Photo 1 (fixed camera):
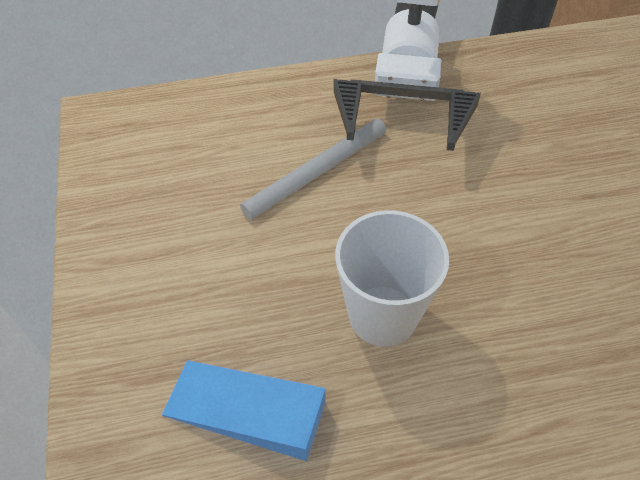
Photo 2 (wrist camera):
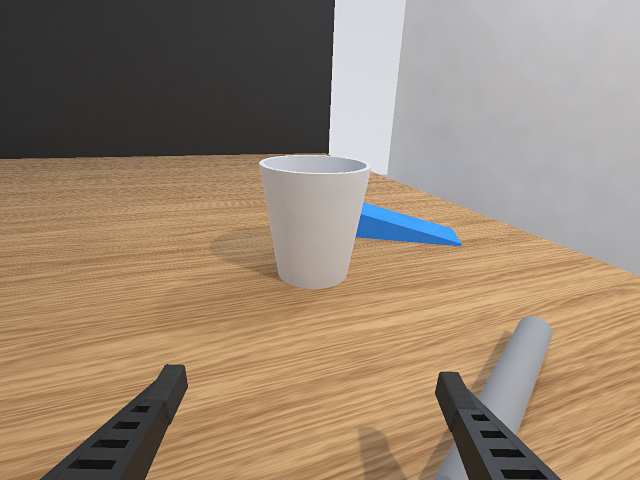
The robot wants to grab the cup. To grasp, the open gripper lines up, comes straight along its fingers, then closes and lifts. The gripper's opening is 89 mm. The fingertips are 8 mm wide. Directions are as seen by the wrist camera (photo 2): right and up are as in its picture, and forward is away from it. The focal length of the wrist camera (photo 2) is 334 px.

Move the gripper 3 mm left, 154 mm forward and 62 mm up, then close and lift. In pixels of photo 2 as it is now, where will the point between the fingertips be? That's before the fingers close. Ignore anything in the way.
[312, 224]

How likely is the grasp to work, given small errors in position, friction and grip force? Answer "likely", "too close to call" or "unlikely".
likely

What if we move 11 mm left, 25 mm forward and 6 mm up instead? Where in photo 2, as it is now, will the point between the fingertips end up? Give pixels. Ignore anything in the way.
[289, 340]

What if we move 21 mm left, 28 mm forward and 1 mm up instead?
[266, 349]

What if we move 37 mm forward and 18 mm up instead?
[314, 306]

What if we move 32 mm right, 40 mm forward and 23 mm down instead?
[381, 392]

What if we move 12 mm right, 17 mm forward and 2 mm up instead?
[342, 356]

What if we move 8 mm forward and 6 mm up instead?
[312, 353]

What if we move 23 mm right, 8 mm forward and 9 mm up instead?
[373, 347]

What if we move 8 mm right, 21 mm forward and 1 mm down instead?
[333, 361]
